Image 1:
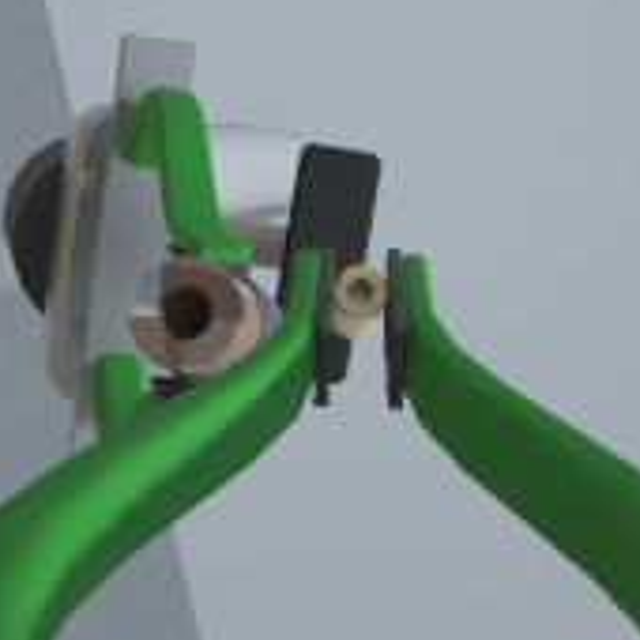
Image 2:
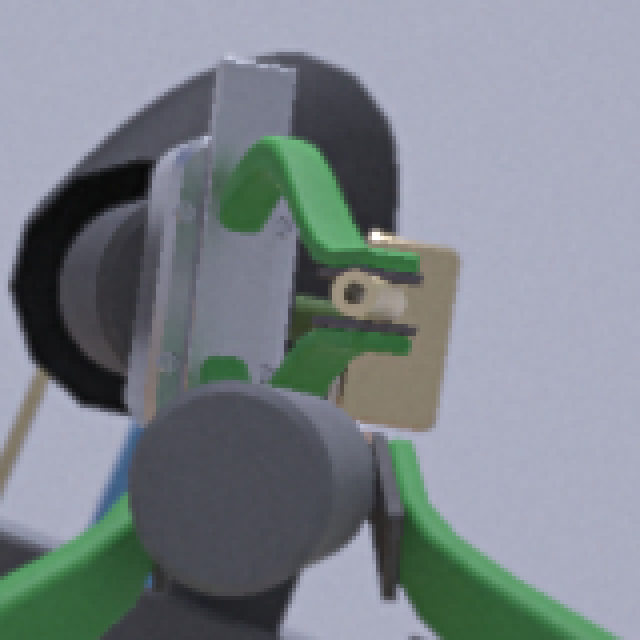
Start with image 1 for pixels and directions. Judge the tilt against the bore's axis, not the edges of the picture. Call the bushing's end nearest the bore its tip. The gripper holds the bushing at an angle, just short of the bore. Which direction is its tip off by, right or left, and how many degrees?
Left, 4 degrees
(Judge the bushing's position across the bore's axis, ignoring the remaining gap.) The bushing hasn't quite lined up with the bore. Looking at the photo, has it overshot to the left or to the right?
It has overshot to the right.
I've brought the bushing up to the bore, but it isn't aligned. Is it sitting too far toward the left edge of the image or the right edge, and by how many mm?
The right edge, 24.9 mm
